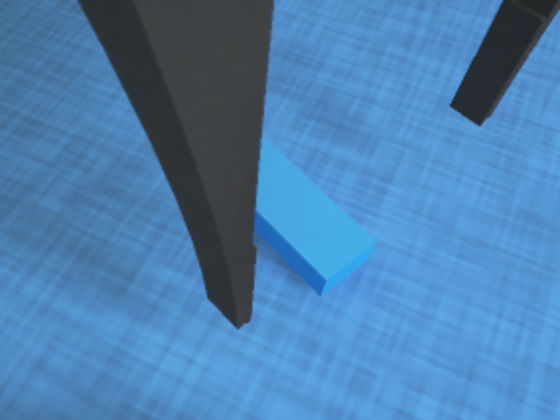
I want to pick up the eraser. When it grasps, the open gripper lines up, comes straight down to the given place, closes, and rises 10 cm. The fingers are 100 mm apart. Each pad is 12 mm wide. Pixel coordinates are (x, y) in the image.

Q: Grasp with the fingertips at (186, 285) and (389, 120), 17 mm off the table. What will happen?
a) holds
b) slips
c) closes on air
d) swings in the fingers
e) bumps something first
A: c
